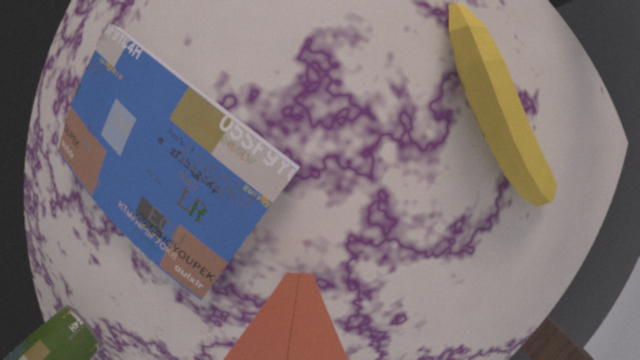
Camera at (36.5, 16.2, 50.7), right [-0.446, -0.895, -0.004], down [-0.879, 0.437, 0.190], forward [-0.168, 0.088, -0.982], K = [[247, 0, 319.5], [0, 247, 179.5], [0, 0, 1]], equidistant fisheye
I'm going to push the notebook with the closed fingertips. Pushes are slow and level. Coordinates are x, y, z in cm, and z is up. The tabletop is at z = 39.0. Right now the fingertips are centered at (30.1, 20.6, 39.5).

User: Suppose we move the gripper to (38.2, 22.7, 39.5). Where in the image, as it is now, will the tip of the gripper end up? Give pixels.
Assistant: (190, 164)

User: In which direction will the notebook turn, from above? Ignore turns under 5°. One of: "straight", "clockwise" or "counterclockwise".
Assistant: counterclockwise
